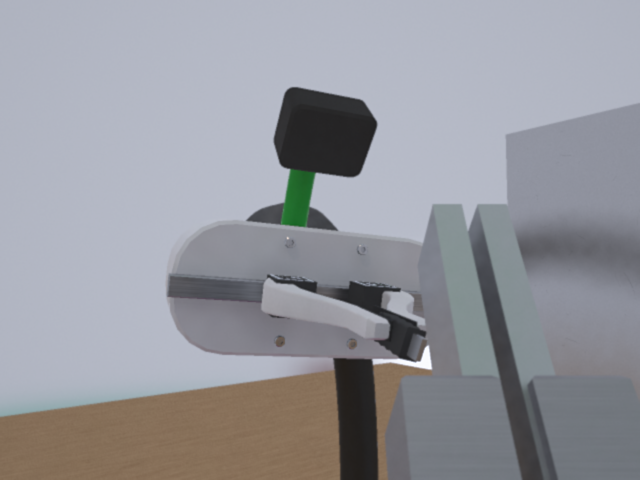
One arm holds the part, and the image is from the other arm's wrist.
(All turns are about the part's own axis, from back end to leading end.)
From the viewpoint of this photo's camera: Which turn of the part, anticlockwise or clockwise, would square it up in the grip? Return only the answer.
Anticlockwise
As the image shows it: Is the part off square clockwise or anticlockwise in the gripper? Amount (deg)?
Clockwise, 10.4°
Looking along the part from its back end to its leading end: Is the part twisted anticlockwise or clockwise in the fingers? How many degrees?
Anticlockwise, 10.4°
